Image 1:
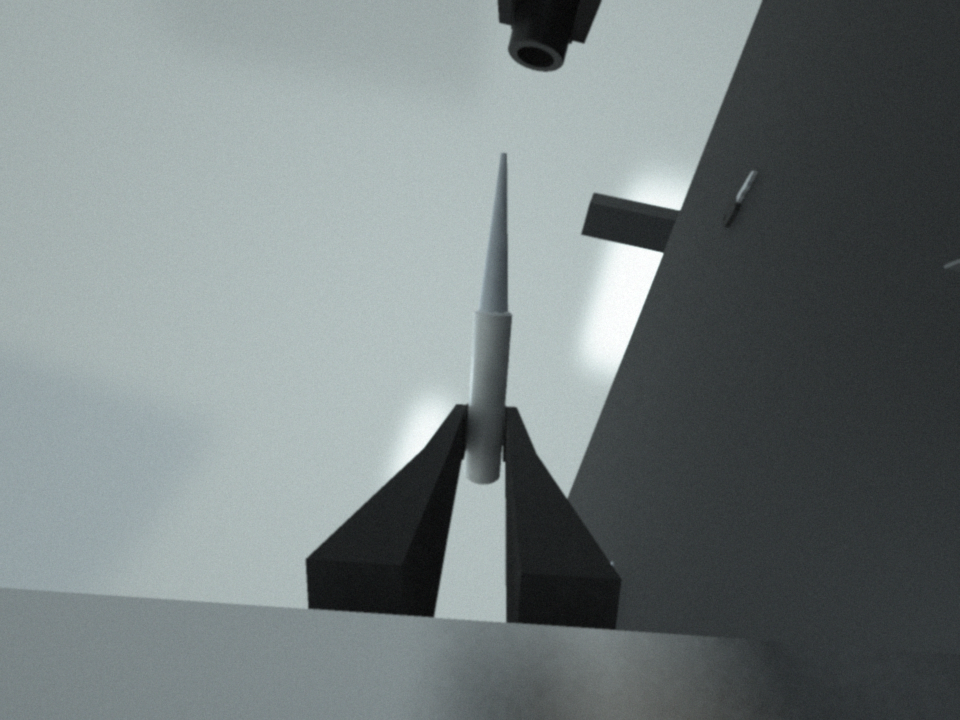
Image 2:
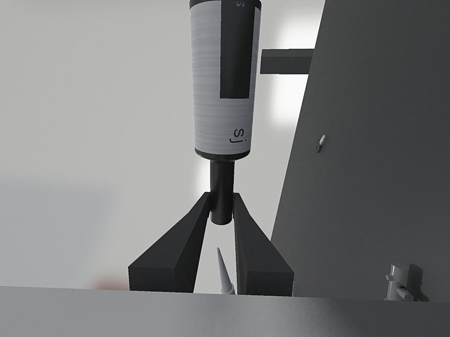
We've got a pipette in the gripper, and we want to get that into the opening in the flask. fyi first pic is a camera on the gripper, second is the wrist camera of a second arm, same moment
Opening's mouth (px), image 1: (535, 57)
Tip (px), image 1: (503, 153)
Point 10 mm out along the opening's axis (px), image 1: (527, 90)
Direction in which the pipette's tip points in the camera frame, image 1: [0.06, -0.97, -0.22]
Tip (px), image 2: (217, 248)
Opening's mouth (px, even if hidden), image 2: (221, 218)
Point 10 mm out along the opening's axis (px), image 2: (221, 227)
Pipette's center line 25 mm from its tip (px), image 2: (222, 267)
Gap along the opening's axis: 31 mm
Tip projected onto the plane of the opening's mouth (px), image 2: (218, 220)
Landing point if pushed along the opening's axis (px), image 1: (528, 51)
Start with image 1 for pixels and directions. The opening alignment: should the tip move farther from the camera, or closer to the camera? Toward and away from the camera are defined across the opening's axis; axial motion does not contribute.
Farther
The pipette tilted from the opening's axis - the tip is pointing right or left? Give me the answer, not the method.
Left
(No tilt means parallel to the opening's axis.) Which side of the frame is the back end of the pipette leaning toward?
Right
